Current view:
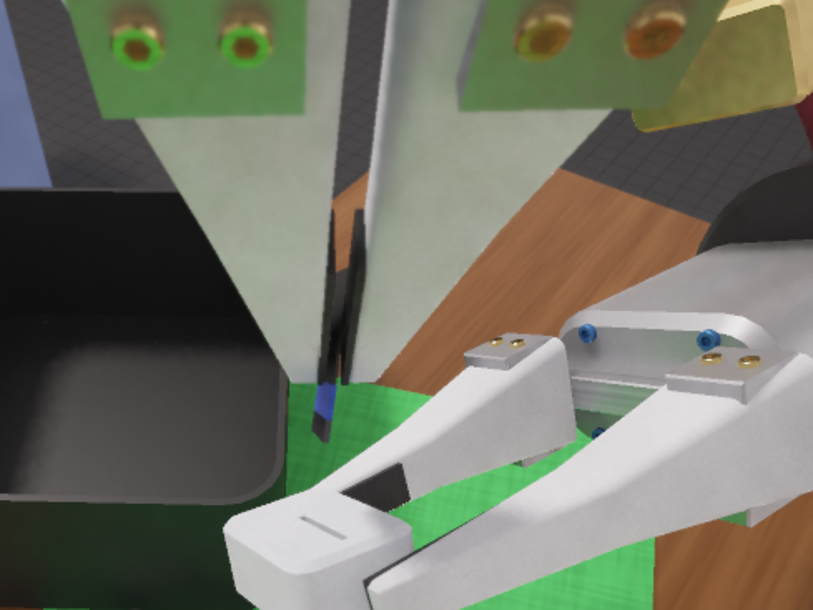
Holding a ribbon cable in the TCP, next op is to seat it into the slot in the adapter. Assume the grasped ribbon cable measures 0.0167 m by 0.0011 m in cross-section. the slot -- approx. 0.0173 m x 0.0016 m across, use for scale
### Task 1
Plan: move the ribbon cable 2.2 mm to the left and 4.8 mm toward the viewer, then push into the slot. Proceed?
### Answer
No. That move goes the wrong way. Tilt the ribbon cable's back end 17° to the left and 9° toward the viewer, pivoting on its tip. Roll it 23° anticlockwise, as seen from its back end. Move the ribbon cable 2.2 mm to the left and 4.8 mm away from the viewer. Then slide it straight in.

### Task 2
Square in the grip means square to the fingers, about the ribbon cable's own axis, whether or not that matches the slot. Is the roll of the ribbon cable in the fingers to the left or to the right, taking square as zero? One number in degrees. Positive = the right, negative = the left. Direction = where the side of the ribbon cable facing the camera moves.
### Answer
+6
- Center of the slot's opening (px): [322, 526]
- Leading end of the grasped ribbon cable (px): [319, 436]
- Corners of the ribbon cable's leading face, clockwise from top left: [311, 430], [316, 431], [328, 443], [322, 442]
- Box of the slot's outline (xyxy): [298, 514, 349, 539]
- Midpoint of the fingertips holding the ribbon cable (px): [332, 360]
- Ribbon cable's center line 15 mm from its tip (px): [331, 353]
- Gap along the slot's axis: 19.7 mm
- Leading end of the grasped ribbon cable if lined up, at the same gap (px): [306, 431]
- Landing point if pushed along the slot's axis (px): [335, 533]
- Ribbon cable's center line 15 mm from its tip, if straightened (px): [306, 355]
